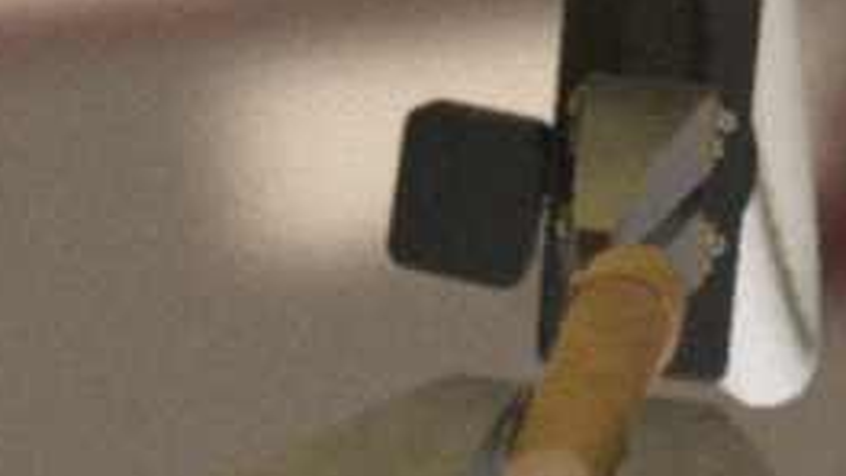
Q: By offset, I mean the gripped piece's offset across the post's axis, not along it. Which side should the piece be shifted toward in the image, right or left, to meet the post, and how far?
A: Left, 8.0 mm
